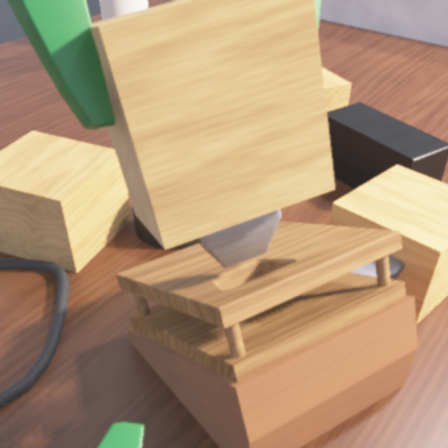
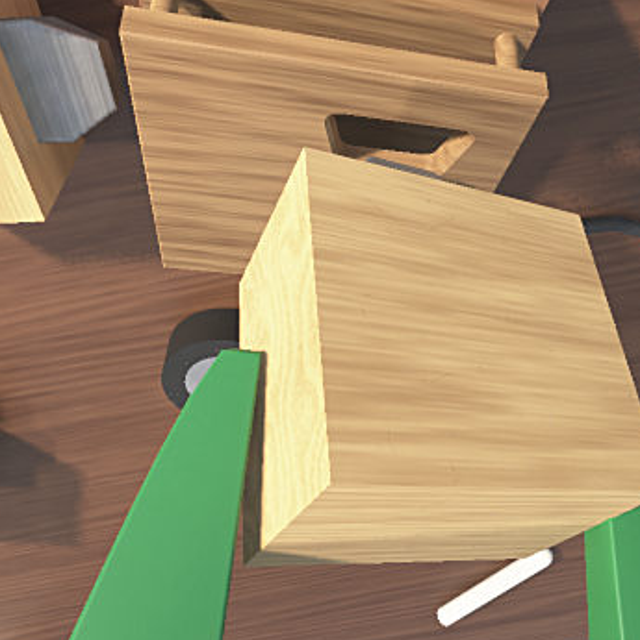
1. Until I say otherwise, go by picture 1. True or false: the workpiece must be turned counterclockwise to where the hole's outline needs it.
True

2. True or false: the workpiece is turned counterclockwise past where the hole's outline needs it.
False

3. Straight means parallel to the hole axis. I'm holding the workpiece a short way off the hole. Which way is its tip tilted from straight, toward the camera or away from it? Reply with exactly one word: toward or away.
away

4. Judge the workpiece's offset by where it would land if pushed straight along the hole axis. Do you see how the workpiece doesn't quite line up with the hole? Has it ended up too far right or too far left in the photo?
It's ended up too far left.

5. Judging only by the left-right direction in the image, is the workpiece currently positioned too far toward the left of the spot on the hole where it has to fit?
Yes

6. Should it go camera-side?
Yes.

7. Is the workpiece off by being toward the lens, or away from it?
Away from the lens, 1.9 mm.

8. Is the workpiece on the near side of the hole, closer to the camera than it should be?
No
